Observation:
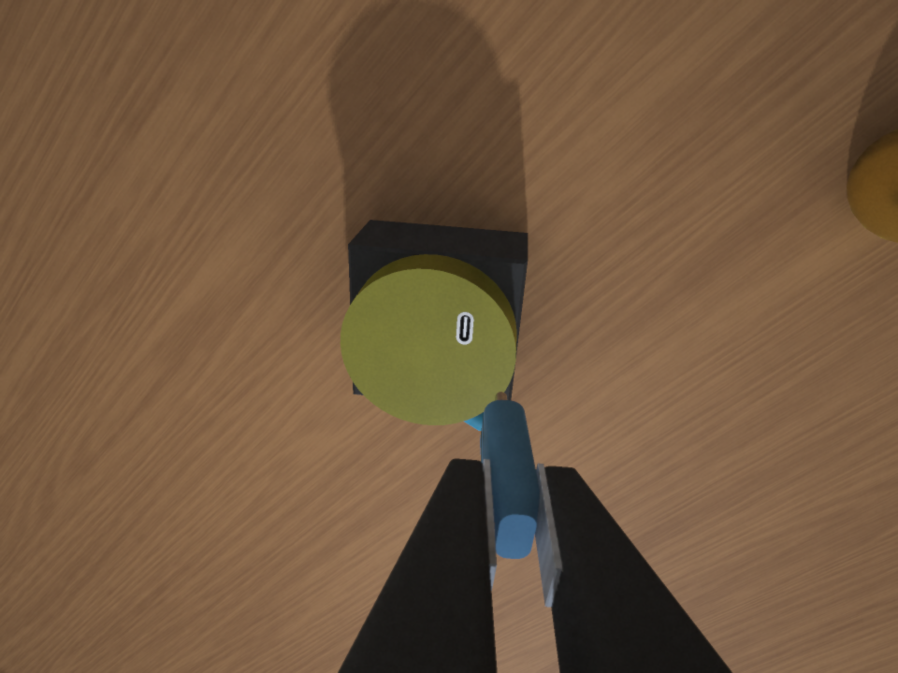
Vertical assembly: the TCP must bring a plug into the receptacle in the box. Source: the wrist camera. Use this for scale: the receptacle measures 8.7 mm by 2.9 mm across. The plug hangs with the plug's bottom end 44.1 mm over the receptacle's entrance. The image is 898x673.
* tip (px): [499, 406]
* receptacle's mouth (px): [464, 328]
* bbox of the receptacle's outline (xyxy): [459, 315, 470, 341]
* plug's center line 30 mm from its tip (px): [511, 507]
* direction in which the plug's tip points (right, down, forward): [0.01, -0.47, 0.88]
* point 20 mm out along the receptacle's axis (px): [457, 362]
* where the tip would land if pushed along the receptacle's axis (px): [506, 320]
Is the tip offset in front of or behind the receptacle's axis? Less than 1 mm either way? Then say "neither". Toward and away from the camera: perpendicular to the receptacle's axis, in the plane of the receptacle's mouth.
in front
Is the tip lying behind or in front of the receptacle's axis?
in front
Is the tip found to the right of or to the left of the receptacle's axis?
right
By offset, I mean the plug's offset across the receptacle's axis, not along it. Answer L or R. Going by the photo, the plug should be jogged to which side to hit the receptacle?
L
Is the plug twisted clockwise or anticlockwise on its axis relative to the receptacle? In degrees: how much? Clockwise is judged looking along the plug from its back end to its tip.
clockwise, 2°
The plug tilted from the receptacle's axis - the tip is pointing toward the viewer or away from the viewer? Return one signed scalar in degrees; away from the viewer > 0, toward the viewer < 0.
0
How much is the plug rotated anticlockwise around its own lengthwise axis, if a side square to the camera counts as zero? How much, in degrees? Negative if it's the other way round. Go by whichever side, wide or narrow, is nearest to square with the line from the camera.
-13
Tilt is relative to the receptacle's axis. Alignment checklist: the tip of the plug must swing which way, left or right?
right
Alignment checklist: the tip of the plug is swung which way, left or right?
left
